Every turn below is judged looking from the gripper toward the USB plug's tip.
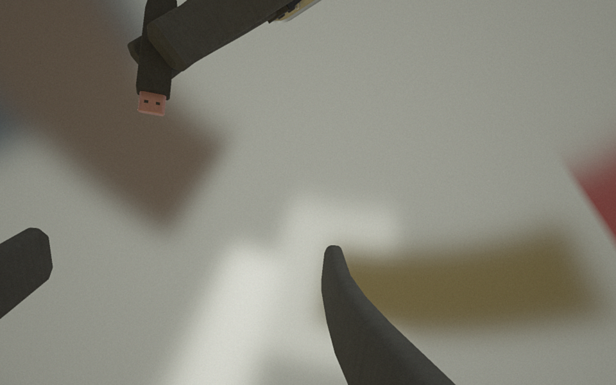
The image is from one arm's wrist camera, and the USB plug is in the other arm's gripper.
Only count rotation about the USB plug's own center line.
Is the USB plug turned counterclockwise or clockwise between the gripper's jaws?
Clockwise
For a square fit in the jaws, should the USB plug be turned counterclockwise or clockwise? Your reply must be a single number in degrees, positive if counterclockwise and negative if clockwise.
+25.7
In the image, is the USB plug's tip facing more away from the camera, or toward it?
Toward
